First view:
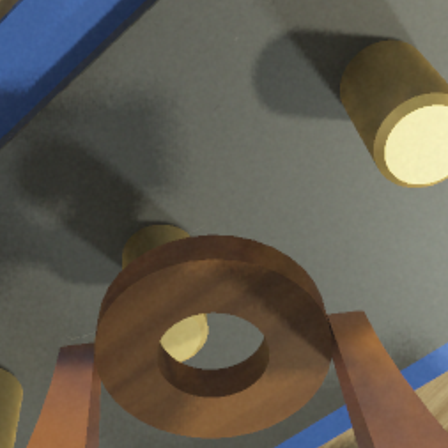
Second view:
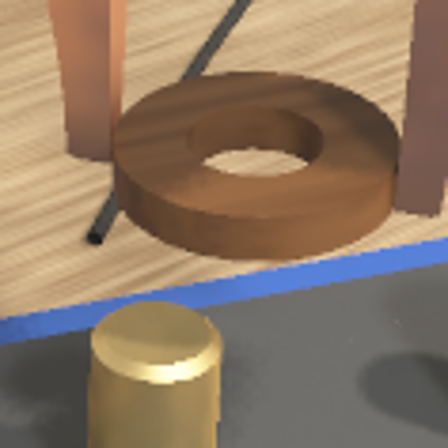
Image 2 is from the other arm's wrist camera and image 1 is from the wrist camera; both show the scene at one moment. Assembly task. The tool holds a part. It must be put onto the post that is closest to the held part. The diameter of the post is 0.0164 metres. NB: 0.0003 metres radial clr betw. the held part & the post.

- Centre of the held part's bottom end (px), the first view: [211, 329]
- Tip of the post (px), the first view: [164, 336]
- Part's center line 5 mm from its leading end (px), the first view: [212, 350]
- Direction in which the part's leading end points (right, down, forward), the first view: [0.01, -0.59, 0.80]
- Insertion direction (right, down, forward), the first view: [-0.03, -0.58, 0.81]
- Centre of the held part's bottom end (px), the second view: [255, 184]
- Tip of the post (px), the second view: [157, 332]
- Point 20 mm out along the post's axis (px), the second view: [163, 198]
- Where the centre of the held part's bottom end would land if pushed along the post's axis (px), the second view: [247, 286]
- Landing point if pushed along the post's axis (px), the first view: [204, 272]
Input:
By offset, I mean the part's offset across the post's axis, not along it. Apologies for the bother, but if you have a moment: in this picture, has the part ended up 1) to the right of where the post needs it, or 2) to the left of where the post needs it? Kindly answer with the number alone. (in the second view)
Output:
1
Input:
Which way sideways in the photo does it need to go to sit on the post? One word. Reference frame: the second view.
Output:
left
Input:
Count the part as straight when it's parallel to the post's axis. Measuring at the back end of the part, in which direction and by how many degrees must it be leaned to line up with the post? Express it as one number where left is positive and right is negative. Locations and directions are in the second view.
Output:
-2.8°
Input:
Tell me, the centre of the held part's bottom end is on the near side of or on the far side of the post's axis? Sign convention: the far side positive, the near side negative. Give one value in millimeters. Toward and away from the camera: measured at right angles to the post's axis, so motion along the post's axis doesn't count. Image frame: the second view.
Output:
11.4
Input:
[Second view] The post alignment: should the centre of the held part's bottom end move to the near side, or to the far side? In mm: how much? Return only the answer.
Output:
Near side, 11.4 mm
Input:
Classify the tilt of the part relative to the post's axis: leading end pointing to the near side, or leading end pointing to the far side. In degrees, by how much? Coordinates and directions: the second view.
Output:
Near side, 0.1 degrees
